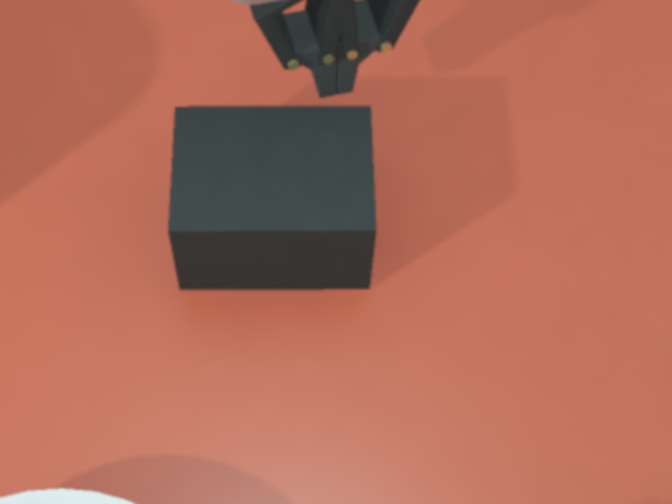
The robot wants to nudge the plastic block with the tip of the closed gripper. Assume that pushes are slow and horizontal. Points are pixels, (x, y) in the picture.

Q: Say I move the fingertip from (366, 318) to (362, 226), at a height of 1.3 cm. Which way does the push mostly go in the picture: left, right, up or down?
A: up

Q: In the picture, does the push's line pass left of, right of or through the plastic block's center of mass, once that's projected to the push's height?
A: Right of it

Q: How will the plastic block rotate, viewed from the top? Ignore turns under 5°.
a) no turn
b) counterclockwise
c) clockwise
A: b
